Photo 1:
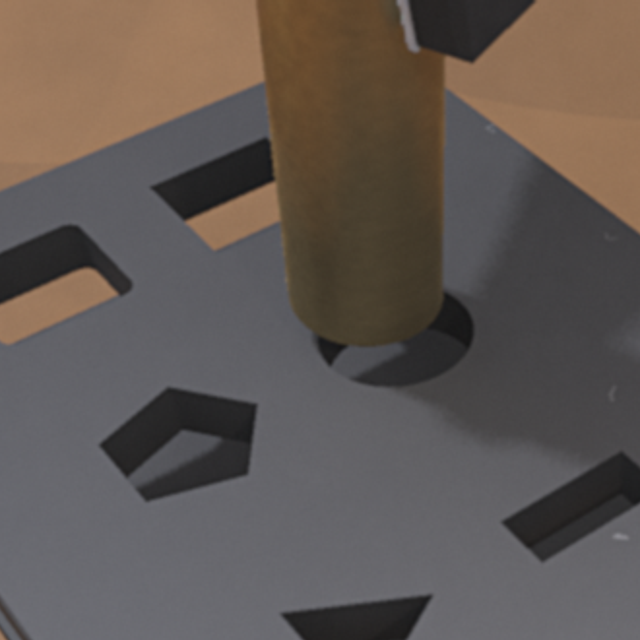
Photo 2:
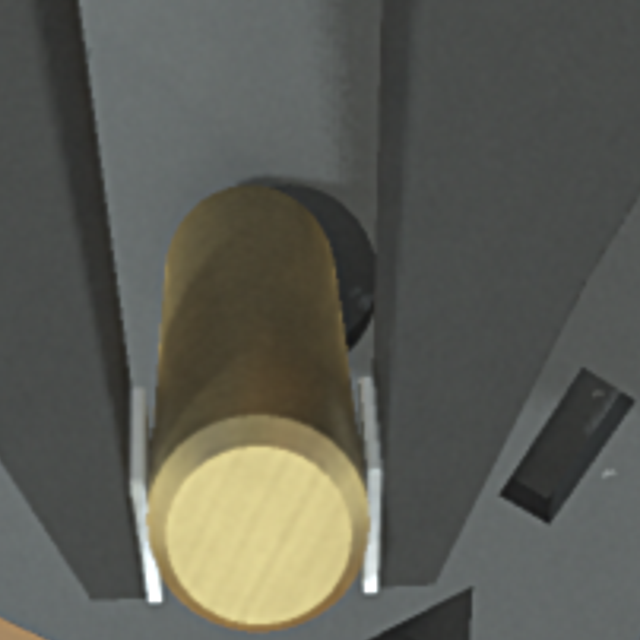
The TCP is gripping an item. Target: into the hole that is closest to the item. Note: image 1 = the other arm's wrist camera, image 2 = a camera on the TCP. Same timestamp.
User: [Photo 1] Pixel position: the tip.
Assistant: [366, 303]
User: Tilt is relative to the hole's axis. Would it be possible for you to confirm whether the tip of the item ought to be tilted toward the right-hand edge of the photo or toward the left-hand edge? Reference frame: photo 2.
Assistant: It ought to be tilted toward the right-hand edge.
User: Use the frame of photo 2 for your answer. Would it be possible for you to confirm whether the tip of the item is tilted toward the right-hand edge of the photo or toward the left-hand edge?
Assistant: It is tilted toward the left-hand edge.
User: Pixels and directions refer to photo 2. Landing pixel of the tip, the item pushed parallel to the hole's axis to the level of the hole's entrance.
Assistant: [252, 269]
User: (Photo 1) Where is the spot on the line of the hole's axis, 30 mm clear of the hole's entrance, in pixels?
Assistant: [361, 108]
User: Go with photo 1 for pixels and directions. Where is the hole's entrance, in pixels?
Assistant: [396, 333]
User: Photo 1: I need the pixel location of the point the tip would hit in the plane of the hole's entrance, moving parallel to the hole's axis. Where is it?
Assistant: [369, 317]
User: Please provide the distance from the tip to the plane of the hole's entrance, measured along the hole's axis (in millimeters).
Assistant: 2.3
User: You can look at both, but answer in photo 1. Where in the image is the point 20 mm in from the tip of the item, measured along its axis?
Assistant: [359, 163]
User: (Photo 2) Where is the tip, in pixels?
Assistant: [250, 277]
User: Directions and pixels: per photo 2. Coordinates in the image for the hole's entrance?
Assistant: [292, 283]
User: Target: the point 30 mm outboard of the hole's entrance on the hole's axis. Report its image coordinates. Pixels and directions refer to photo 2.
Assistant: [267, 395]
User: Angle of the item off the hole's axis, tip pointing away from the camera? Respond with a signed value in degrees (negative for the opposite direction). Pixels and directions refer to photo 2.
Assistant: 1.9
